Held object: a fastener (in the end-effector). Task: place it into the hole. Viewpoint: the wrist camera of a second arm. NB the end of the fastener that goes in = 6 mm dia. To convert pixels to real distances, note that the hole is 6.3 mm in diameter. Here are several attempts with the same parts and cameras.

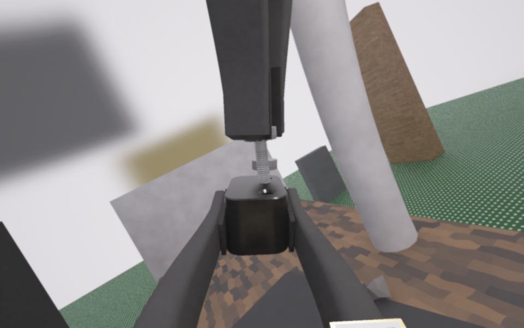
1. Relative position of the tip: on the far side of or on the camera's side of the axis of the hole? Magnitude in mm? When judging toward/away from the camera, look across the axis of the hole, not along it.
0.4 mm to the far side
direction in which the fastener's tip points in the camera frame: [0.09, 0.97, 0.21]

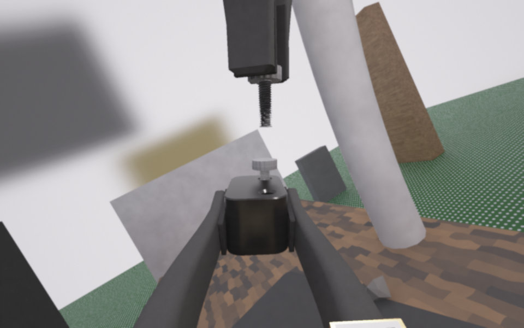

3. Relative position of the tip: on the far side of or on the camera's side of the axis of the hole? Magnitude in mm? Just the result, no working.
0.0 mm
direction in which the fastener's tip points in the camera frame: [0.03, 0.99, 0.17]

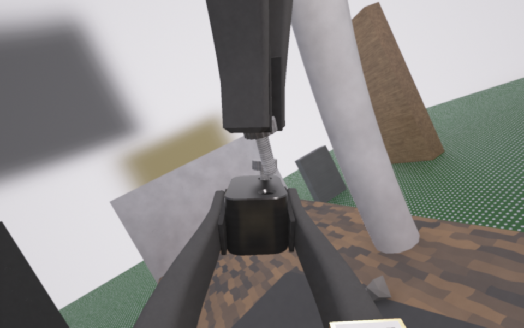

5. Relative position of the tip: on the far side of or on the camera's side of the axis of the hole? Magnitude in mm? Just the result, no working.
1.5 mm to the far side
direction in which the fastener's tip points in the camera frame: [0.23, 0.88, 0.42]

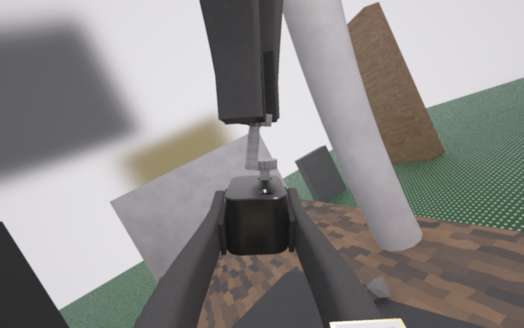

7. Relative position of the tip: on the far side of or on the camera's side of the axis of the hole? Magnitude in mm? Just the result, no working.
0.3 mm to the far side
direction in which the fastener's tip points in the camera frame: [-0.09, 0.98, 0.20]

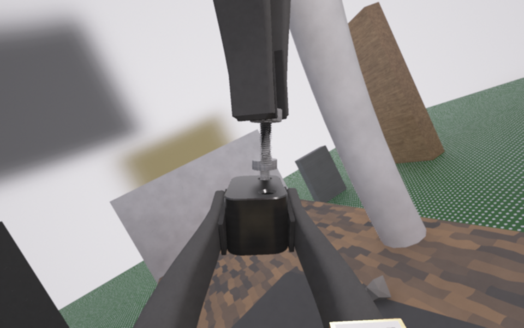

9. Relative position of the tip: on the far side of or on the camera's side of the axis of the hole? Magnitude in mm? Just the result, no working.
1.8 mm to the far side
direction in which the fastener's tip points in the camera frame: [0.01, 1.00, 0.09]

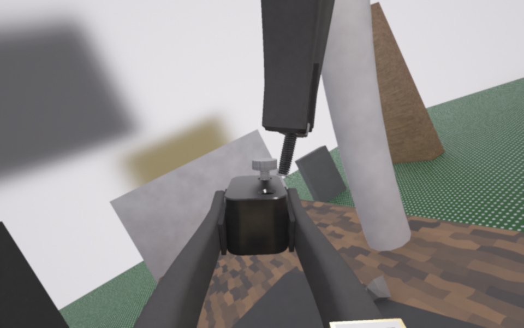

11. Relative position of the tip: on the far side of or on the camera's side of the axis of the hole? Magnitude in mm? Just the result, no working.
2.3 mm to the camera's side
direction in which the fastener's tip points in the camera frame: [-0.21, 0.98, -0.06]

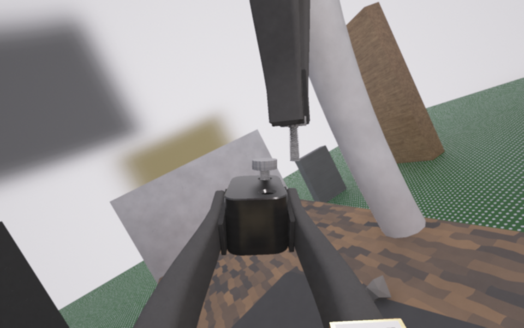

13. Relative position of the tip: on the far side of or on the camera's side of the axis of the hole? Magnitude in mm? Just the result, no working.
30.8 mm to the far side
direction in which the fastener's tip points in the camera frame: [0.06, 0.99, 0.15]

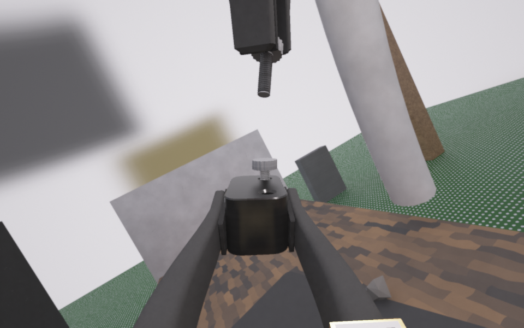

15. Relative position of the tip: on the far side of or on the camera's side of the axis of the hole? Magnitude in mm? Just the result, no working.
3.6 mm to the far side
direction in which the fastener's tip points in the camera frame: [-0.07, 0.99, -0.15]
